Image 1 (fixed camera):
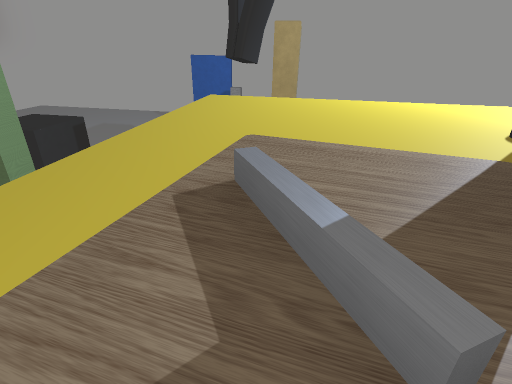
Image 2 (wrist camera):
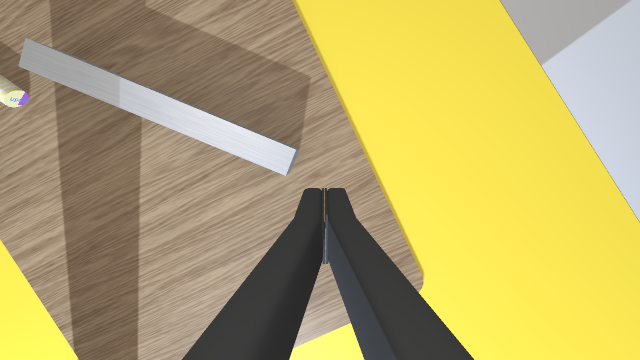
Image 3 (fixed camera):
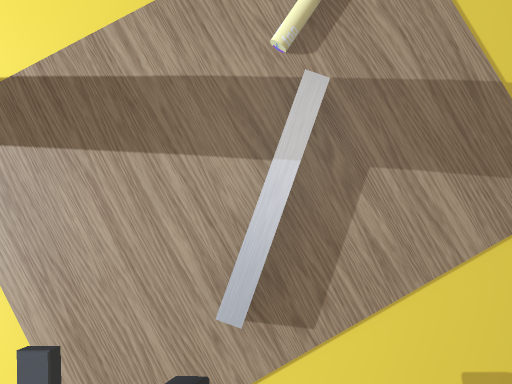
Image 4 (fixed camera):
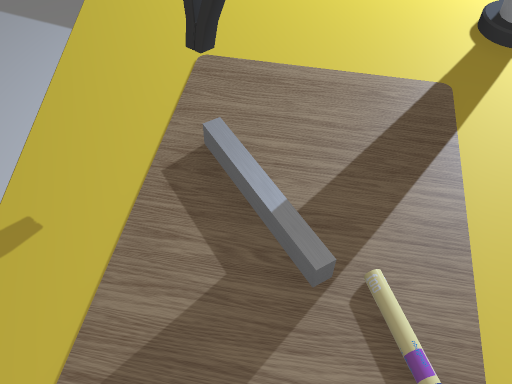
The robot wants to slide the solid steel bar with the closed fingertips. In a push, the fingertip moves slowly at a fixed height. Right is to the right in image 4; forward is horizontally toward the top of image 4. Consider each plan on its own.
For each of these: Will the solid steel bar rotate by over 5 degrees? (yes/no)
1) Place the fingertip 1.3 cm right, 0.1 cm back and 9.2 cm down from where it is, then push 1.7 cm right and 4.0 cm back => no
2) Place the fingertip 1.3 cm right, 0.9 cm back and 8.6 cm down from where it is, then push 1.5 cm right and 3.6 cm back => no
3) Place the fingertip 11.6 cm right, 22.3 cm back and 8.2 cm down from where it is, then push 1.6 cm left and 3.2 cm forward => no
